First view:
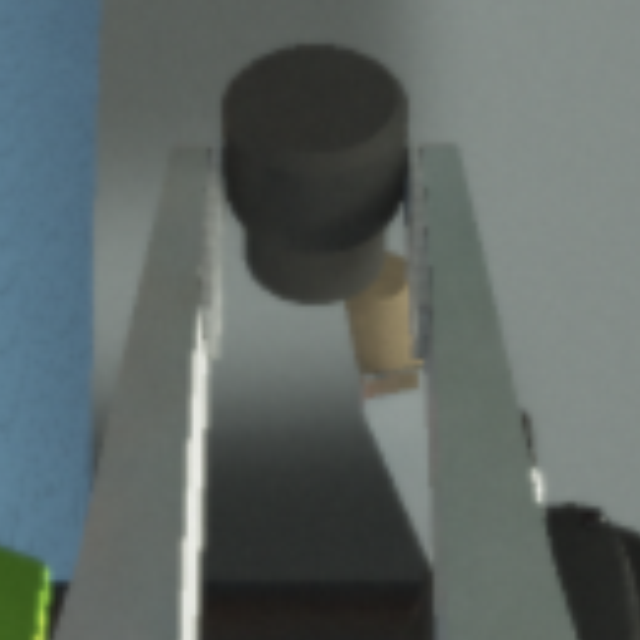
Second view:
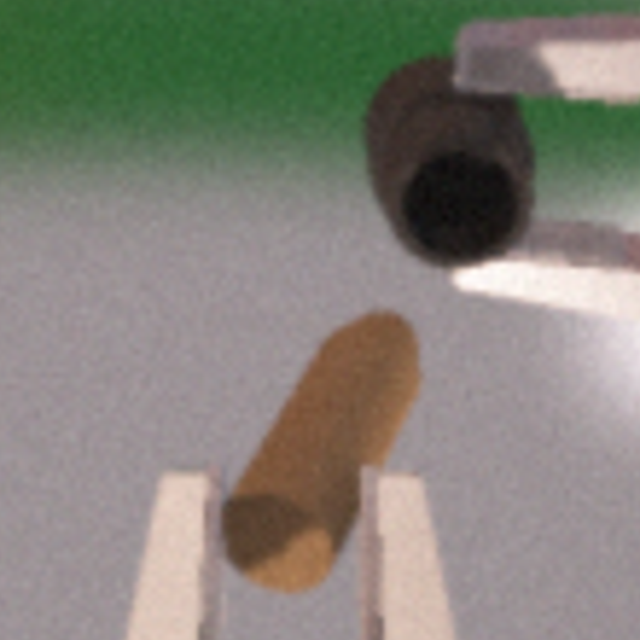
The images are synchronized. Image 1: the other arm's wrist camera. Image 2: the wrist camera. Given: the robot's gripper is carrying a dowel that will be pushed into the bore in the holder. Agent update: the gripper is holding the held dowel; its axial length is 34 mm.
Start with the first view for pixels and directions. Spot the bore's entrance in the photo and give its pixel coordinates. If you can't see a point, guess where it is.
(315, 252)

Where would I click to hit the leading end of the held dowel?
(383, 274)

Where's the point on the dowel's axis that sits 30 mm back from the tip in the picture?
(389, 346)

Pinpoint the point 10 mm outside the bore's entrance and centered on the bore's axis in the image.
(315, 306)

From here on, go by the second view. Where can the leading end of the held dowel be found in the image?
(387, 337)

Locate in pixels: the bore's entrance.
(461, 204)

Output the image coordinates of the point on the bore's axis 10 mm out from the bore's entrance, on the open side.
(470, 244)

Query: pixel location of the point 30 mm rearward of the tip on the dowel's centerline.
(289, 516)

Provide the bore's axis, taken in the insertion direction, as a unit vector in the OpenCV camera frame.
[0.03, -0.55, 0.84]

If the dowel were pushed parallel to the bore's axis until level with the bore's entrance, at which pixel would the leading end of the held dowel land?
(380, 275)

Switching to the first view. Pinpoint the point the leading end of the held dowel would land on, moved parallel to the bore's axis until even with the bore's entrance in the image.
(387, 197)

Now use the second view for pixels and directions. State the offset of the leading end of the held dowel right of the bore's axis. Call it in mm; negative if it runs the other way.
-9.9

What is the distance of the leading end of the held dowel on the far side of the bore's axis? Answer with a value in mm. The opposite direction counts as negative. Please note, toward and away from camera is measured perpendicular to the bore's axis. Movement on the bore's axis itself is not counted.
6.8

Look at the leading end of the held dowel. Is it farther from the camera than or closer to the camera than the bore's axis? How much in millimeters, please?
farther, 6.8 mm

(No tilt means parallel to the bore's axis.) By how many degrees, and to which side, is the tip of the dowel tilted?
20° to the right

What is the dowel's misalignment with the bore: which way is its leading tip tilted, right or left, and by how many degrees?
Right, 20 degrees

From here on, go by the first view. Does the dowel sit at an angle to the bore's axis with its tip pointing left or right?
left

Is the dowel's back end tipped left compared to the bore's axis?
no
